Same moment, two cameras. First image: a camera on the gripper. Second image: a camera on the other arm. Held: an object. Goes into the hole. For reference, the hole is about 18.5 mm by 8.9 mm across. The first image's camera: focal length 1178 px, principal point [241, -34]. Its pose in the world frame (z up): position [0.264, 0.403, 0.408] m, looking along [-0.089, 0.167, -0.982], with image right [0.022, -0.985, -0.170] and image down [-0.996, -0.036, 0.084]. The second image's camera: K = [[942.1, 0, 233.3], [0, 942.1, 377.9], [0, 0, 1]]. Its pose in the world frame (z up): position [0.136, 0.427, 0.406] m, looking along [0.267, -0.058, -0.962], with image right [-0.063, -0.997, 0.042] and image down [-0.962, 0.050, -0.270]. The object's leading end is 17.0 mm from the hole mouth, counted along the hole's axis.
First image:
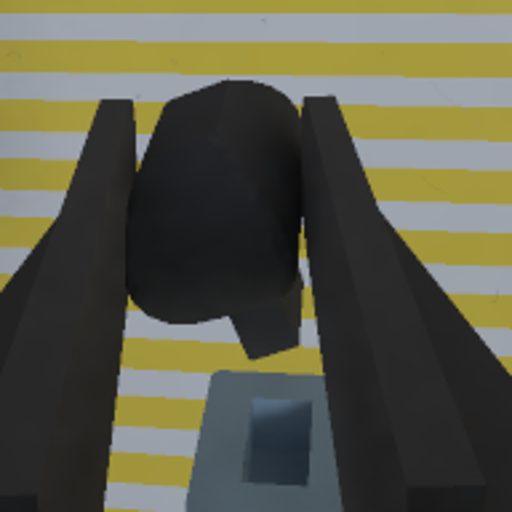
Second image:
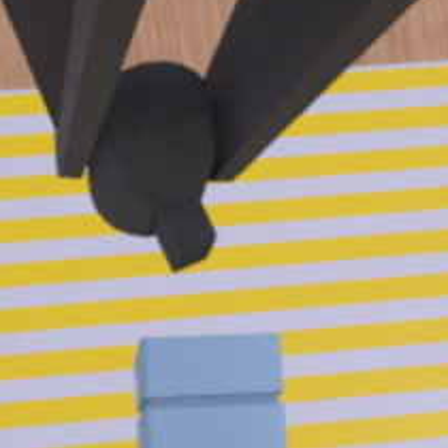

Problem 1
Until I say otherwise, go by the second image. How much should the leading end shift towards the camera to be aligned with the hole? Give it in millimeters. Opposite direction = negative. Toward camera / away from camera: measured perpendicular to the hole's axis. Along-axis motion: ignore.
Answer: 2.4
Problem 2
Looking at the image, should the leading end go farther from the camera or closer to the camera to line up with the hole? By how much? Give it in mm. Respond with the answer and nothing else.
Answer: closer, 2.4 mm
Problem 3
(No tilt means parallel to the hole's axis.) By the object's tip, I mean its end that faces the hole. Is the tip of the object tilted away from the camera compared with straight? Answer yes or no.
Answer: yes
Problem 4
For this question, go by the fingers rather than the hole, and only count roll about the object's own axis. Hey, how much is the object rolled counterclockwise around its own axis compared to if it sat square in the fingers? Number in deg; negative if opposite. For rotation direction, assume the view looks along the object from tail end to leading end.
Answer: -7
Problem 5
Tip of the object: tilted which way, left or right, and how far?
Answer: 22° to the right
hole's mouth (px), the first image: [278, 439]
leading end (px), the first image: [278, 320]
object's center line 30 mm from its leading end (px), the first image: [194, 129]
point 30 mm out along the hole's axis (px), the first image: [278, 242]
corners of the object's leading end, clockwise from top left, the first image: [260, 297], [303, 283], [299, 346], [251, 361]
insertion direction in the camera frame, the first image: [0.01, 0.97, 0.25]
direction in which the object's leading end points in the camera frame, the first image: [0.38, 0.90, 0.21]
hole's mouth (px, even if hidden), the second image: [201, 349]
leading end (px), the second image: [194, 256]
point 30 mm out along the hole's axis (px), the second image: [192, 180]
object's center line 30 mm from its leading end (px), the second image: [123, 104]
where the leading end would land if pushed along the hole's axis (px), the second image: [199, 351]
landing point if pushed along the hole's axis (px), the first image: [278, 428]
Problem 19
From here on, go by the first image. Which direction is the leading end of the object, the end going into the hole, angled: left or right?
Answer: right
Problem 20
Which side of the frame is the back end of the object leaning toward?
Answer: Left
